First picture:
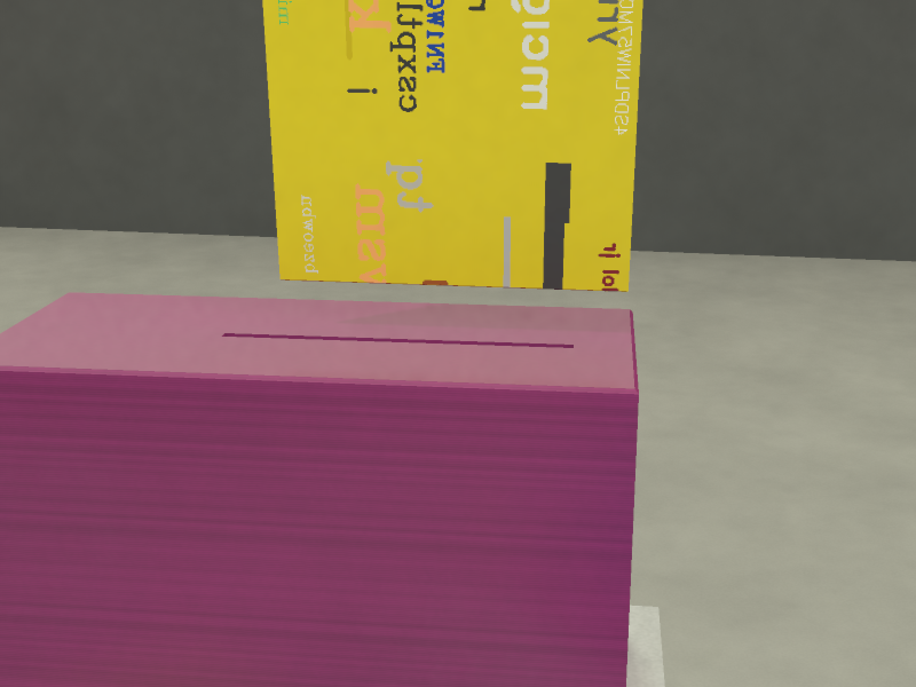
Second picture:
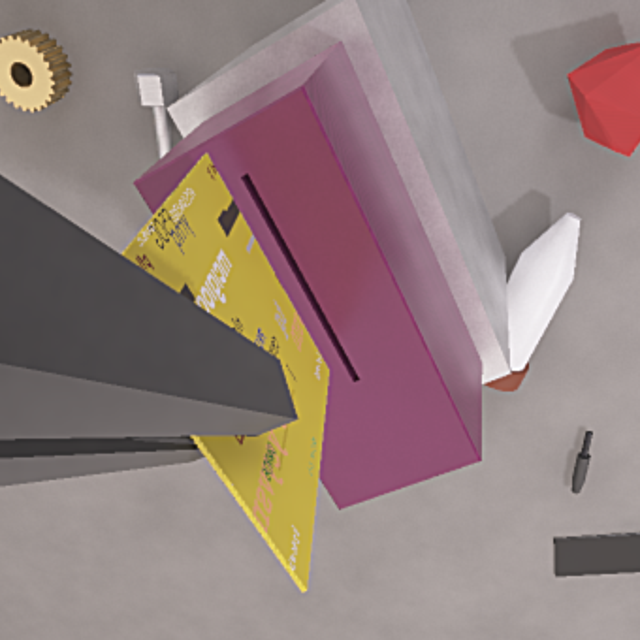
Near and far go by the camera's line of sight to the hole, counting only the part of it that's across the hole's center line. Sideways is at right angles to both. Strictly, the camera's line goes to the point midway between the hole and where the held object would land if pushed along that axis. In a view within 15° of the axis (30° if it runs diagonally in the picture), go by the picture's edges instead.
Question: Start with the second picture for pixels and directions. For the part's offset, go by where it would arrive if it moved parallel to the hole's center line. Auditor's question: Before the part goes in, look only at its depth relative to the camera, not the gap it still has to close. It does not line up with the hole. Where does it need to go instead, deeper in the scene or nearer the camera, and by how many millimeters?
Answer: Deeper in the scene, 3 mm

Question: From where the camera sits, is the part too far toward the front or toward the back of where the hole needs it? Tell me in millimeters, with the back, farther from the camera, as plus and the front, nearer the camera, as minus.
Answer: -3 mm

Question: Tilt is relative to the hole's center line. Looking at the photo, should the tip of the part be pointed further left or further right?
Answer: It should be pointed further right.

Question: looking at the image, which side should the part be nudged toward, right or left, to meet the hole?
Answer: right

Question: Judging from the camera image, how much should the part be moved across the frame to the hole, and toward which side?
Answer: 8 mm toward the right

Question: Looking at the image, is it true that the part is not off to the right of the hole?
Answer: Yes

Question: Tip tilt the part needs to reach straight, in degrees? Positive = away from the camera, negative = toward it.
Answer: -6.0°
